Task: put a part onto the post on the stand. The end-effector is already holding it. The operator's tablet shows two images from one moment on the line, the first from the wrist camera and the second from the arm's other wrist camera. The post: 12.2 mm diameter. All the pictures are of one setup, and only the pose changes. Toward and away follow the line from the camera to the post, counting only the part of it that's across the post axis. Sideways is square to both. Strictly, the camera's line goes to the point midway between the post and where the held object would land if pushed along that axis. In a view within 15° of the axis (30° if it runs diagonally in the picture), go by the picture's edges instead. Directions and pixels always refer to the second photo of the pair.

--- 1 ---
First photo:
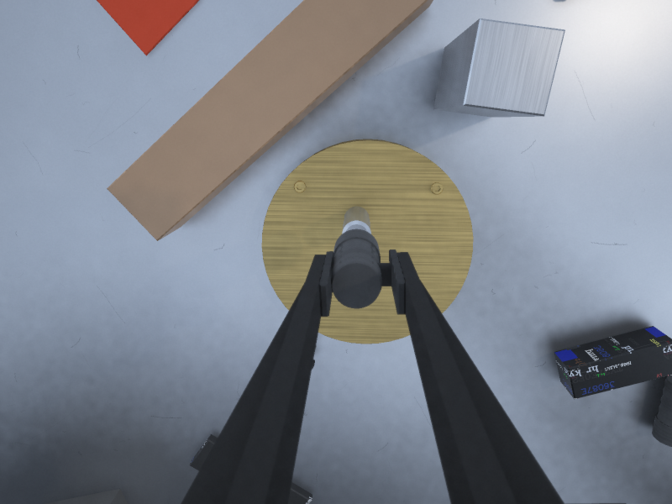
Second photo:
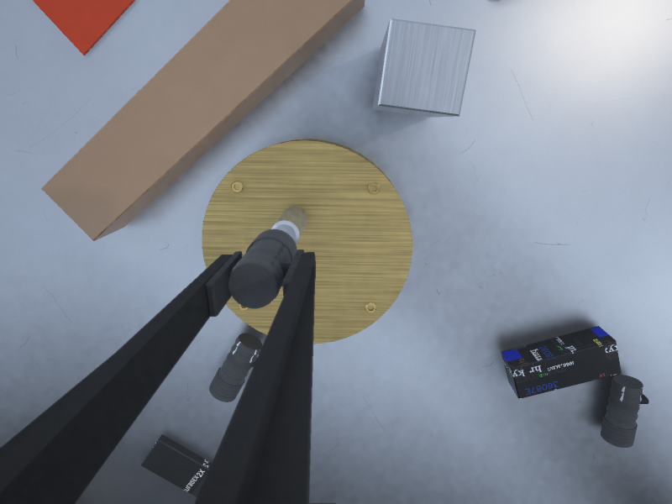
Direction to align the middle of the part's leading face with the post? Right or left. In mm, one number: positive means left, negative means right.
0.0
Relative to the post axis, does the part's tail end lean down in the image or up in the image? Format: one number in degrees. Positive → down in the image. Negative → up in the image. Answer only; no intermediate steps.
0
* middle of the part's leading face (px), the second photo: (275, 250)
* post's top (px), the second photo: (284, 235)
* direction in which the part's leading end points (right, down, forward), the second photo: [0.03, -0.28, 0.96]

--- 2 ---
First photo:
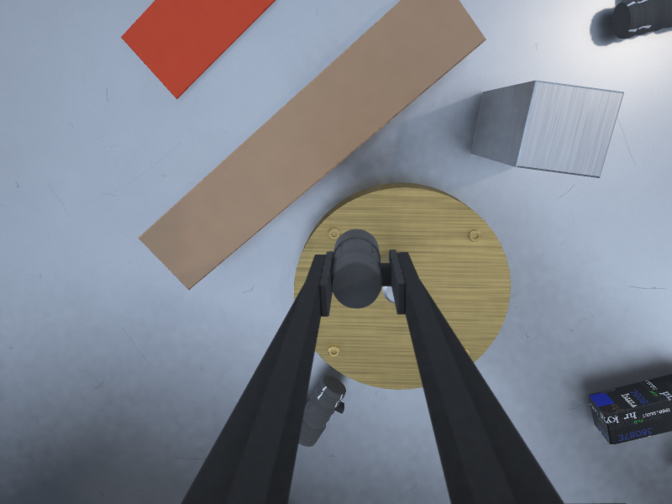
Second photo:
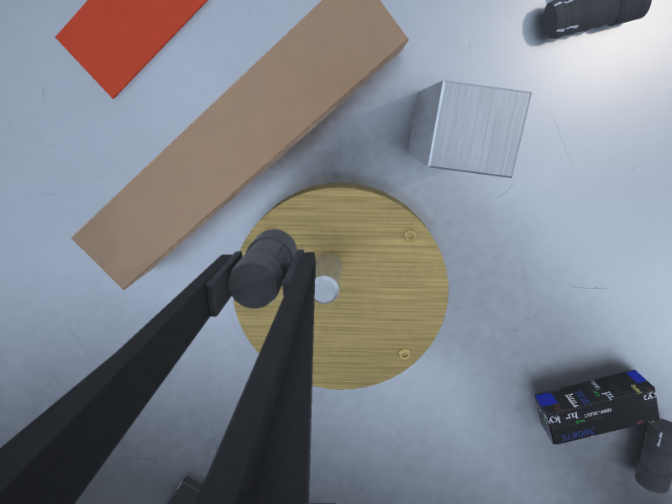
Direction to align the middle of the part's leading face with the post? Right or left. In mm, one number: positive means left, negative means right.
-23.0
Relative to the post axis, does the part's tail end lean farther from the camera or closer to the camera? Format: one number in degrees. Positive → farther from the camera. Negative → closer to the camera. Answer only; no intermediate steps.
0
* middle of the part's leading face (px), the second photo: (275, 250)
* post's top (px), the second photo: (323, 291)
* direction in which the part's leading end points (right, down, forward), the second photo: [0.03, -0.28, 0.96]

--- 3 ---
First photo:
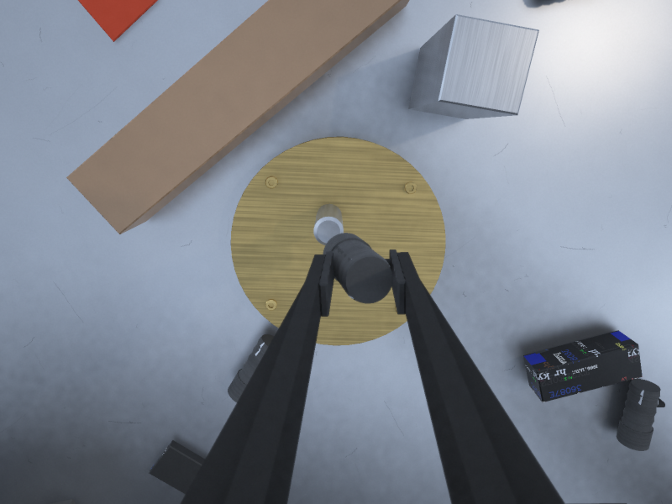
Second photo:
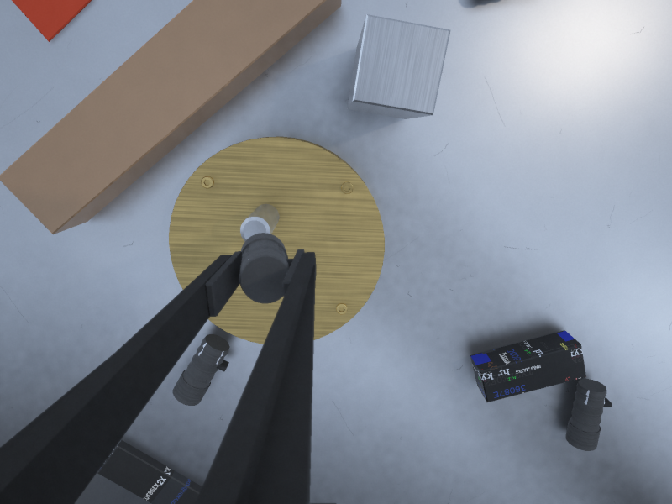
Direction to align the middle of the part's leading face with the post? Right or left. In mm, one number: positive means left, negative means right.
6.2
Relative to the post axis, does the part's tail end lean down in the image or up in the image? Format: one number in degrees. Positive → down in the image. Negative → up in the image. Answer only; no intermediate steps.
-4
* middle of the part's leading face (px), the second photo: (263, 254)
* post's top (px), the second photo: (254, 231)
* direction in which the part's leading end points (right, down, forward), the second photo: [-0.19, -0.19, 0.96]

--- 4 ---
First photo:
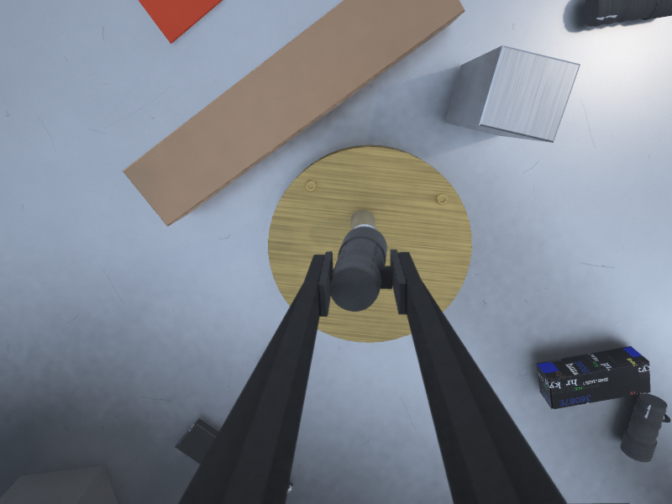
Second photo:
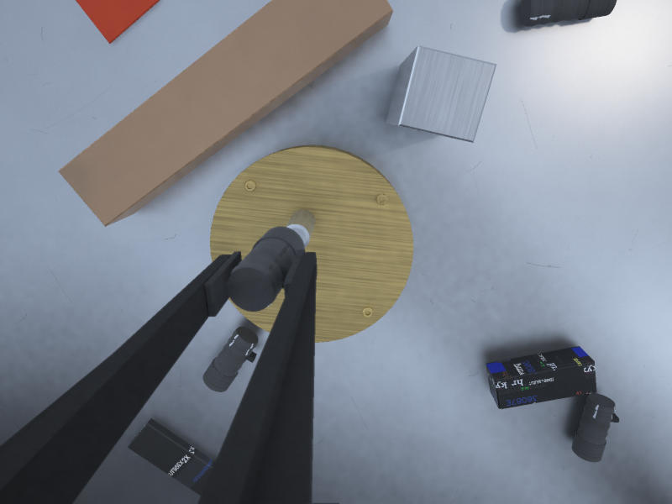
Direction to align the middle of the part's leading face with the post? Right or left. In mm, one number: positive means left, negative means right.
-2.8
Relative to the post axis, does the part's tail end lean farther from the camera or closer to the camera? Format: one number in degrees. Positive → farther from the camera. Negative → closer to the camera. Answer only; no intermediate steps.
6
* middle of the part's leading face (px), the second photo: (282, 247)
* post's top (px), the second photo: (295, 238)
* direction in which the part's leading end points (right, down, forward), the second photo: [0.13, -0.34, 0.93]
